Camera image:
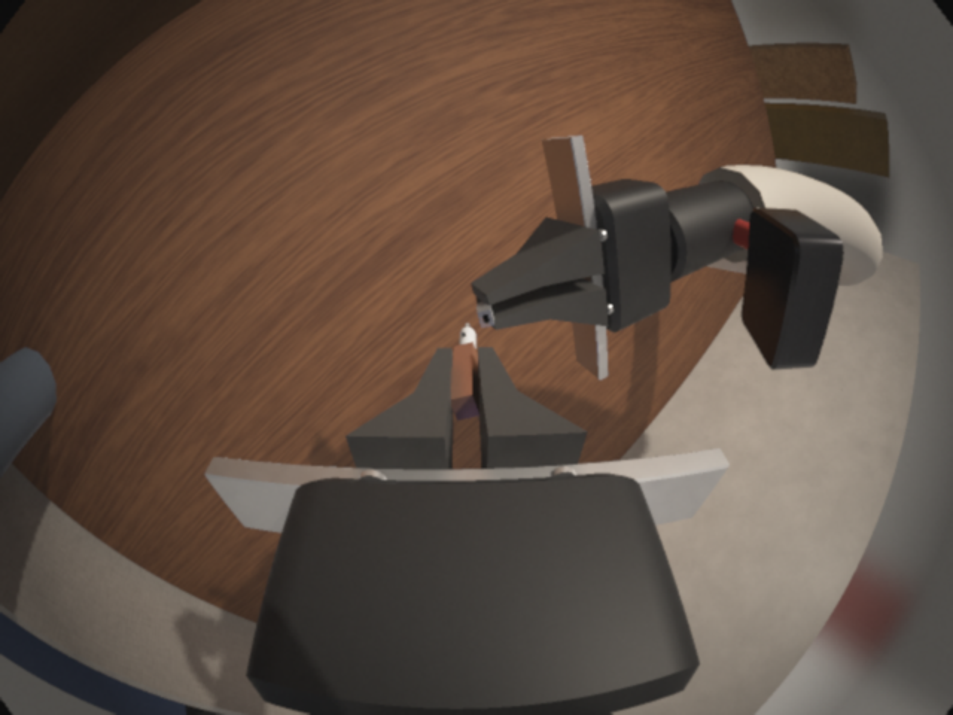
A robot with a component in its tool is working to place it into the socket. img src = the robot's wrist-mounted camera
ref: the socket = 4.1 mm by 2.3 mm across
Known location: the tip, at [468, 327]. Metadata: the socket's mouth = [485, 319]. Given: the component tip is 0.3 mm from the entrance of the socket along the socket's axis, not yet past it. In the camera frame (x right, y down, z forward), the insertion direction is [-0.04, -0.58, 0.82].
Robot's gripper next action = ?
Swing the component's tail end 5 degrees farther from the camera, pivoting on its tip. Turn it 2 degrees clockwise, as seen from its tail end. Move the component 6.8 mm right and 2.9 mm closer to the camera. Then push it straight in.
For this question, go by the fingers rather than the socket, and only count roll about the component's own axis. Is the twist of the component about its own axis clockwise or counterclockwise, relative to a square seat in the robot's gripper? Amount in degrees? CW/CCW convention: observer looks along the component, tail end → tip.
Unclear from this view: probably between 19 degrees clockwise and 23 degrees counterclockwise. A closer look or another angle would help.
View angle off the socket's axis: 28 degrees
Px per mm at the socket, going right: 2.7
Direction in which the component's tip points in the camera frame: [-0.01, -0.51, 0.86]
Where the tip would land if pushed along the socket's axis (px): [468, 327]
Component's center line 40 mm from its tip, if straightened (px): [470, 396]
